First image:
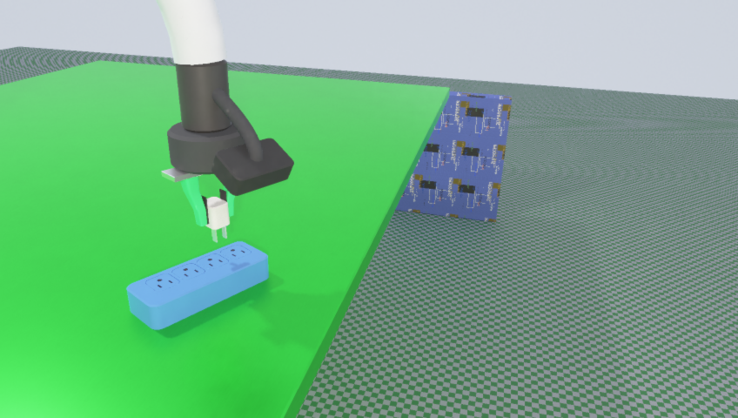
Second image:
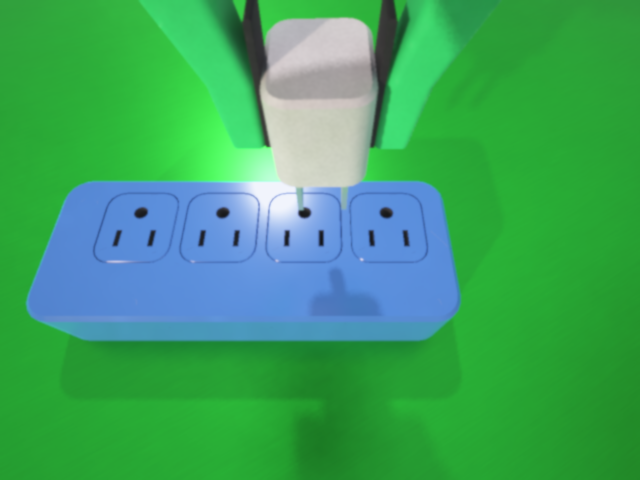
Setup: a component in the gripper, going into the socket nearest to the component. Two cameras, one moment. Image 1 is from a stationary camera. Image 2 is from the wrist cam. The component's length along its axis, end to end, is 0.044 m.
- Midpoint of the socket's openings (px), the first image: [213, 261]
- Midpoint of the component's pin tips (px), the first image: [217, 238]
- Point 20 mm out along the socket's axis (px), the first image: [211, 245]
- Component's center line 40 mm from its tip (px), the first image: [213, 205]
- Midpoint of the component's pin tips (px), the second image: [322, 187]
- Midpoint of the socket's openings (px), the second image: [304, 226]
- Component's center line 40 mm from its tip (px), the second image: [319, 74]
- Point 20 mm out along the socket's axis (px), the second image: [302, 195]
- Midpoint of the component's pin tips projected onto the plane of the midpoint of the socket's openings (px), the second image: [321, 232]
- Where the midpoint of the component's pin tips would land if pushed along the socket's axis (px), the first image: [219, 260]

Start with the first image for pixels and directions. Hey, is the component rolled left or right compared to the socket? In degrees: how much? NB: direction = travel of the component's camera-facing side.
0 degrees

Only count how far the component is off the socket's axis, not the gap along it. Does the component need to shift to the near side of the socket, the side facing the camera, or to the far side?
near

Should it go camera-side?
Yes.

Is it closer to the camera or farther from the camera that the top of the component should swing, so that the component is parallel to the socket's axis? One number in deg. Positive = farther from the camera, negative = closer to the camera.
1

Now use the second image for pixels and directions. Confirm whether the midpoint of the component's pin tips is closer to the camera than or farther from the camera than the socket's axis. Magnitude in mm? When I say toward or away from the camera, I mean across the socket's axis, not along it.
Closer, 3.0 mm
